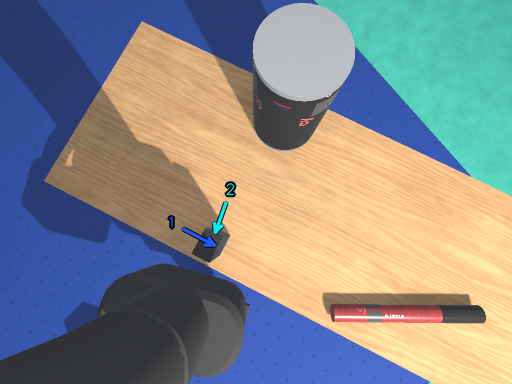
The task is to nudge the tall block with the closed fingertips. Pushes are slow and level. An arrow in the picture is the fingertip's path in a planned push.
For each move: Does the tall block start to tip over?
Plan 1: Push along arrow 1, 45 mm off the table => Yes.
